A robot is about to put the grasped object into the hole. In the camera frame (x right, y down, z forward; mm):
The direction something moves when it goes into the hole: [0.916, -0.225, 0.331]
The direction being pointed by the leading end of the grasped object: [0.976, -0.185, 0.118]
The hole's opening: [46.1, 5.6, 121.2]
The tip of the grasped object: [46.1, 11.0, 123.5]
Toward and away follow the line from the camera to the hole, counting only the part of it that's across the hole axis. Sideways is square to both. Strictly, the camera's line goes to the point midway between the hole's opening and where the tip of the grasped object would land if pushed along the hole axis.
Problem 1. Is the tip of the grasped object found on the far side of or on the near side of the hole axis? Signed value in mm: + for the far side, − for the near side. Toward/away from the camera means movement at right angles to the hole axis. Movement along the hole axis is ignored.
3
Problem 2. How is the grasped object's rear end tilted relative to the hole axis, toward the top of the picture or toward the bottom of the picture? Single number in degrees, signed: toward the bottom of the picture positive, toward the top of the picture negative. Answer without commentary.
-5.3
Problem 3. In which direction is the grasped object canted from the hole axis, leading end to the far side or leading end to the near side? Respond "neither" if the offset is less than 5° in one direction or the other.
Near side
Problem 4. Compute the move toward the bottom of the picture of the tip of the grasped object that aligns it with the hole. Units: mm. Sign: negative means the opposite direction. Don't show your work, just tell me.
-5
